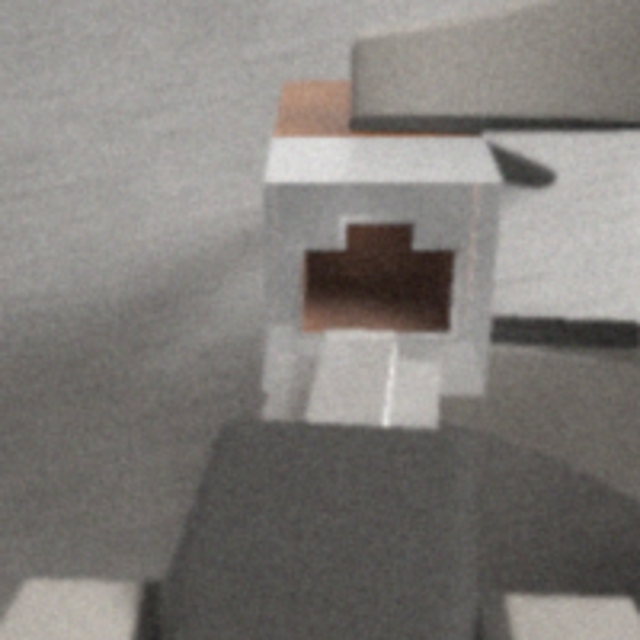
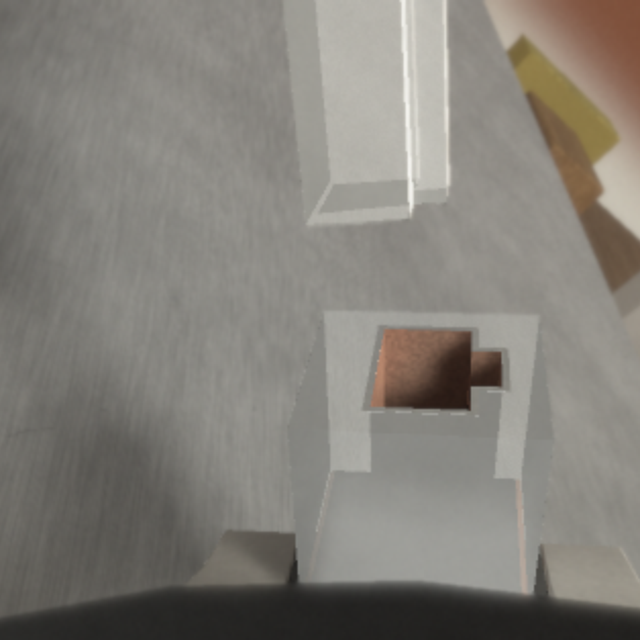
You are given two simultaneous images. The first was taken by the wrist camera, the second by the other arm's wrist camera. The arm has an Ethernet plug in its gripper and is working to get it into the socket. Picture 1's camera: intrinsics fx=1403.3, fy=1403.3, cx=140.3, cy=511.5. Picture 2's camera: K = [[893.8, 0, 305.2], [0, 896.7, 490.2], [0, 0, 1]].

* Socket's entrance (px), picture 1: (377, 291)
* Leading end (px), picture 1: (358, 397)
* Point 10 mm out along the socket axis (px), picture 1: (380, 334)
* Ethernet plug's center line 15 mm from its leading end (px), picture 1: (341, 497)
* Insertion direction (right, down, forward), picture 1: [0.13, -0.45, 0.88]
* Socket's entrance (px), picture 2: (424, 366)
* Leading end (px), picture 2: (366, 201)
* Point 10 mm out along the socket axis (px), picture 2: (428, 235)
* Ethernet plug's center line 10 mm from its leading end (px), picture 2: (356, 38)
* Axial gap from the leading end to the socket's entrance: 11.8 mm
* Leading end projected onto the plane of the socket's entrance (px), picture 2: (368, 355)
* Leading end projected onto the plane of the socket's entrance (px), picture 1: (356, 342)
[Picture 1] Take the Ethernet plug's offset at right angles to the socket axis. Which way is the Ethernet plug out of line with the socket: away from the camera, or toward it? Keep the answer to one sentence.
It is out of line away from the camera.
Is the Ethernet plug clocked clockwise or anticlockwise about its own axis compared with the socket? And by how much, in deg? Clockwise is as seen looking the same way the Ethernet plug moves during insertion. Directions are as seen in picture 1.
0 degrees
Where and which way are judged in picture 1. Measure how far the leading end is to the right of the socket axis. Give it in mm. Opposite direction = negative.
-1.8
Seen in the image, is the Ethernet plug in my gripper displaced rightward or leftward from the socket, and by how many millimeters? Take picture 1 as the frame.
Leftward, 1.8 mm
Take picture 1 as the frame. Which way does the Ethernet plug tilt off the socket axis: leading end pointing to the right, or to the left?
Right
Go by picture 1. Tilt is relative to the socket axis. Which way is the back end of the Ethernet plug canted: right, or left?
It's canted left.
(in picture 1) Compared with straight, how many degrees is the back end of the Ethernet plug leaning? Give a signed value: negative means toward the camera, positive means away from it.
+3°
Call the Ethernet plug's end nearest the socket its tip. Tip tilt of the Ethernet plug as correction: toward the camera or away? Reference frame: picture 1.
As correction, the tip should be tilted 3° away from the camera.
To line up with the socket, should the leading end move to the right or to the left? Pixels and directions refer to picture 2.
Right
